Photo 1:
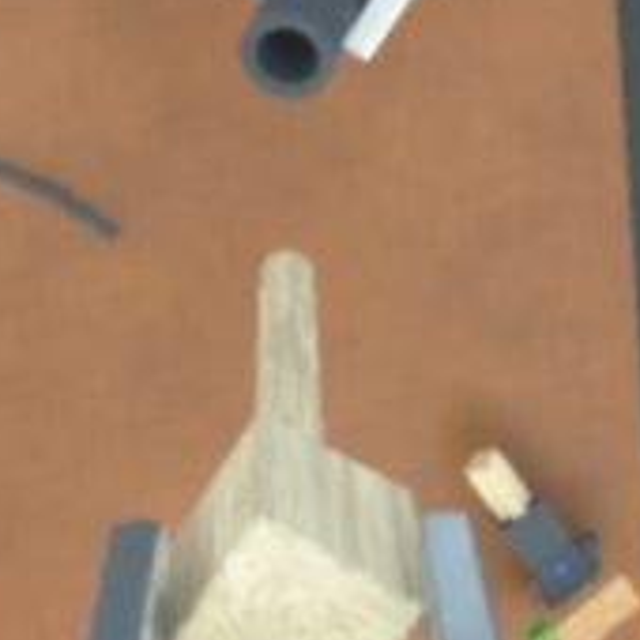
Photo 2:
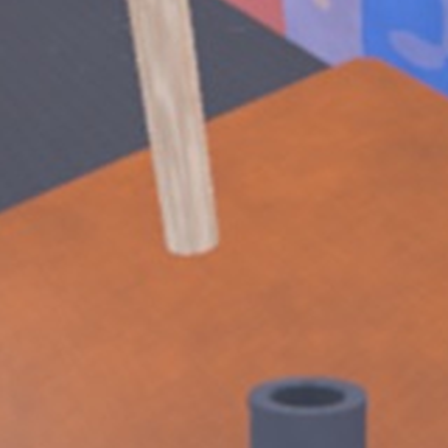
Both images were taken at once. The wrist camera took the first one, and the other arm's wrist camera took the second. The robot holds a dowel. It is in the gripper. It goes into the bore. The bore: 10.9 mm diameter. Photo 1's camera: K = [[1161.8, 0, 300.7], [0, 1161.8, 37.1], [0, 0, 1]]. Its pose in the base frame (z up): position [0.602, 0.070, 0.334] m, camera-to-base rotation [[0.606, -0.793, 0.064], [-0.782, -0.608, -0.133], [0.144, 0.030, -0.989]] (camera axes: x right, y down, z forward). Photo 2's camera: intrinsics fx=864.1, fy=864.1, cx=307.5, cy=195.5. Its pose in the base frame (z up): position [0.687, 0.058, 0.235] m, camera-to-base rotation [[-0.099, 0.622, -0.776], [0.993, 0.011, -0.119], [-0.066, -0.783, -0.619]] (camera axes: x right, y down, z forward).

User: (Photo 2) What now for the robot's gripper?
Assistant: Tilt the dowel's rear end 6° to the right and 18° away from the viewer, pivoting on its tip. Shift the dowel 17 mm to the right and 27 mm toward the viewer. Then slide it straight in.
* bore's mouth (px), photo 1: [286, 57]
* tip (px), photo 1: [286, 274]
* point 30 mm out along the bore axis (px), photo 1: [241, 153]
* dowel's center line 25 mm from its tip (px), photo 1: [287, 349]
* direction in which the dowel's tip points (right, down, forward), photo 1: [-0.02, -0.25, 0.97]
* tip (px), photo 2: [193, 242]
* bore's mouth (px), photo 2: [307, 393]
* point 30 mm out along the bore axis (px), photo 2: [307, 181]
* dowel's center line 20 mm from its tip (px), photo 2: [176, 130]
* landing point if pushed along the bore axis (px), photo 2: [194, 346]
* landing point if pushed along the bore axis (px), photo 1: [308, 212]

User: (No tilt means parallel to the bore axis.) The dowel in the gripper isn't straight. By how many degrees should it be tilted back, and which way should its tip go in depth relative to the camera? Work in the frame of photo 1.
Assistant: 17°, tip toward the camera
